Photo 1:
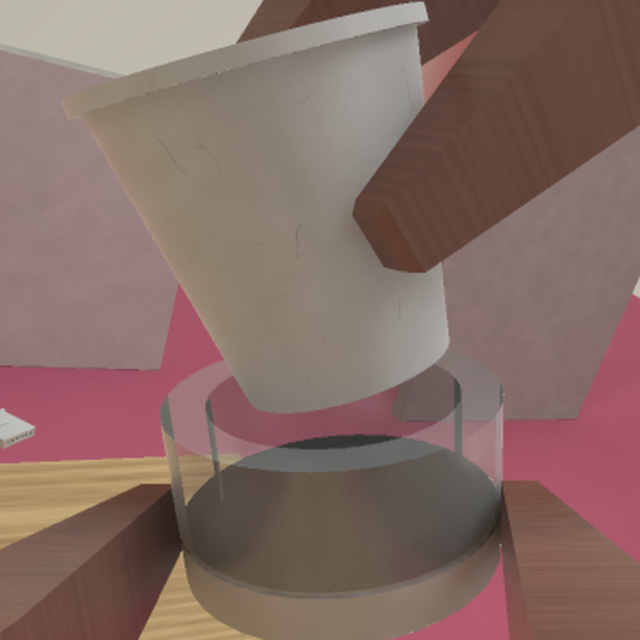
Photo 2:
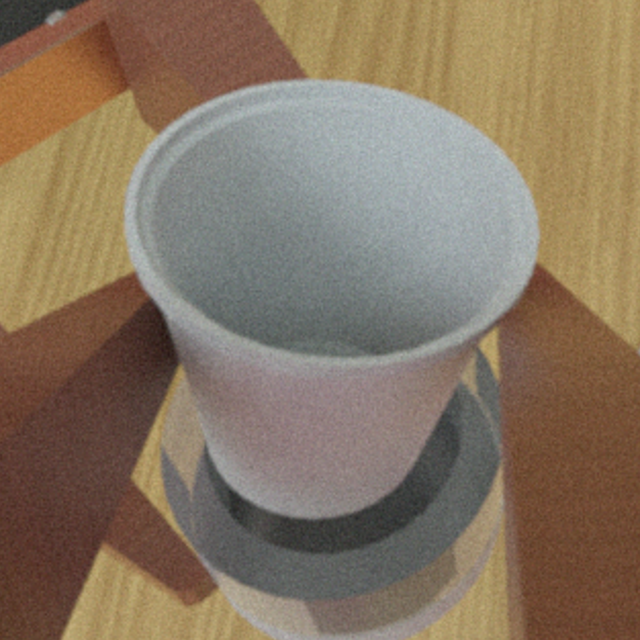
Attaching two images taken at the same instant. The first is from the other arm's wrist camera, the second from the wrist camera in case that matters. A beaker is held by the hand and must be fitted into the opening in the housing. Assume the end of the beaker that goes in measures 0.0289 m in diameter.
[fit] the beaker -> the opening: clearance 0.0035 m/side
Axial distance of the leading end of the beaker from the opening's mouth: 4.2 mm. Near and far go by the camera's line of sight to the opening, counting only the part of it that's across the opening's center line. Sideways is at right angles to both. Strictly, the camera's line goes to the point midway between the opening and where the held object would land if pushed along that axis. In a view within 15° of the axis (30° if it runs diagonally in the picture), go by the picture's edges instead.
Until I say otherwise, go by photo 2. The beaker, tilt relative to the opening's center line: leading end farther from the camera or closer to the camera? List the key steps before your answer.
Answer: Leading end at (317, 421)
30 mm back along its center line: (333, 273)
If it were straight, that would be at (280, 304)
The difference has a component of 19.3 px farther from the camera
At about 7.22 px/mm, that's 19.3 / 7.22 = 2.7 mm
Its rear end leans asin(2.7 / 30) = 5° that way, so its leading end points closer to the camera
So: Closer

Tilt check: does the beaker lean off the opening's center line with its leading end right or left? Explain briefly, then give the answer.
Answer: Leading end at (317, 421)
30 mm back along its center line: (333, 273)
If it were straight, that would be at (280, 304)
The difference has a component of 59.7 px right
At about 8.94 px/mm, that's 59.7 / 8.94 = 6.7 mm
Its rear end leans asin(6.7 / 30) = 13° that way, so its leading end points left
So: Left

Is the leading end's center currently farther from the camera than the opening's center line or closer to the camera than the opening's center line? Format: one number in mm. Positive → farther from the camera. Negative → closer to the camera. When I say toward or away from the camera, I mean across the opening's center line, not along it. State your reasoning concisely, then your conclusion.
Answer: Photo 2: leading end at (317, 421), opening at (335, 426)
Photo 1: leading end at (349, 366), opening at (335, 393)
Let g be the gap along the axis, d the offset away from photo 2's camera, and s the offset to the right in photo 2
s ≈ -2.2 mm
In photo 2 it looks 1.3 mm out along the axis: 0.45 g + 0.89 d + 0.01 s = 1.3
In photo 1 it looks 3.6 mm out along the axis: 0.92 g - 0.31 d + 0.21 s = 3.6
Solving: g = 4.2 mm, d = -0.6 mm
So: -0.6

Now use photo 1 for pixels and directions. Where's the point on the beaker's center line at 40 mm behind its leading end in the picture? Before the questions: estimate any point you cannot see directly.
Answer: (250, 63)

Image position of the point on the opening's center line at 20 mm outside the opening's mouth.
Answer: (325, 253)

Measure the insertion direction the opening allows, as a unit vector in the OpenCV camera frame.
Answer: [0.00, 0.90, 0.43]

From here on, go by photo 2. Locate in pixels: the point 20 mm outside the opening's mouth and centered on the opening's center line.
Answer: (315, 356)

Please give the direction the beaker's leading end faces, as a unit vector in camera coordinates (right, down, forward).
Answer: [-0.20, 0.72, 0.67]

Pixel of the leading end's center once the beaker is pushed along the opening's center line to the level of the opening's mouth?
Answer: (321, 435)

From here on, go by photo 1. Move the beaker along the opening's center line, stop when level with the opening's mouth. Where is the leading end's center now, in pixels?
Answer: (350, 394)
